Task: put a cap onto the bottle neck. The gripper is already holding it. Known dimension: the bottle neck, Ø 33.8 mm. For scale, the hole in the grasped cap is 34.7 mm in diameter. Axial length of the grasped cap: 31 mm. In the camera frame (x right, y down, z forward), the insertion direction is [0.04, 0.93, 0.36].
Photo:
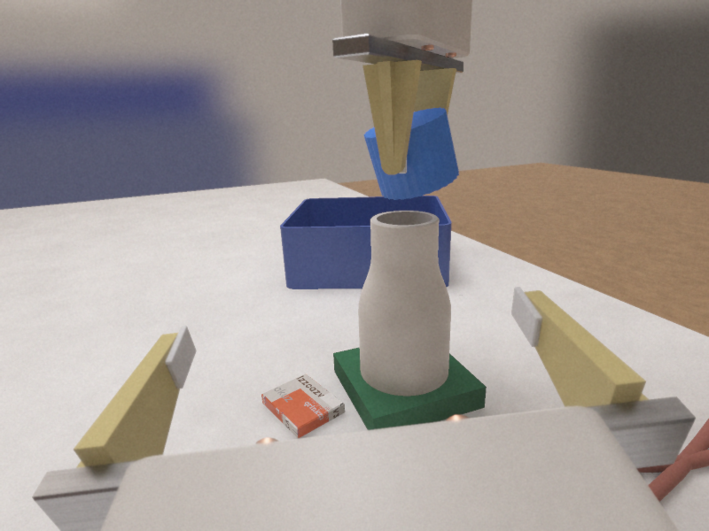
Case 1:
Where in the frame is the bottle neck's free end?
(404, 217)
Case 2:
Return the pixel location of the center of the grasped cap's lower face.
(419, 182)
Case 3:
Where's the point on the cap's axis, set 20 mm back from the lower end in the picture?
(409, 144)
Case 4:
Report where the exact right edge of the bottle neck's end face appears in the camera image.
(437, 217)
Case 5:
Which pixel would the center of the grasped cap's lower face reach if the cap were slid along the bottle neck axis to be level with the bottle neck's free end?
(418, 212)
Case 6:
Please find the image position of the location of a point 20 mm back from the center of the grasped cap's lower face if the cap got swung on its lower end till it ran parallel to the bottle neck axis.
(420, 141)
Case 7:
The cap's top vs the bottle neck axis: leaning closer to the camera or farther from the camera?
Closer
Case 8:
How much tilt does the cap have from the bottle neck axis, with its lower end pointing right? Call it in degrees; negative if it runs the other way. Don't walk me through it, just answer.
+15
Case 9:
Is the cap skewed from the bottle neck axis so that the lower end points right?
Yes
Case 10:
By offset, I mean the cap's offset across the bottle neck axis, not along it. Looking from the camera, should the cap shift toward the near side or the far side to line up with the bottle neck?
Near side
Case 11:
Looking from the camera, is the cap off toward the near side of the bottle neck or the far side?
Far side
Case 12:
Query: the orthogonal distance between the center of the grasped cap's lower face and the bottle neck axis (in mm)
13.8 mm
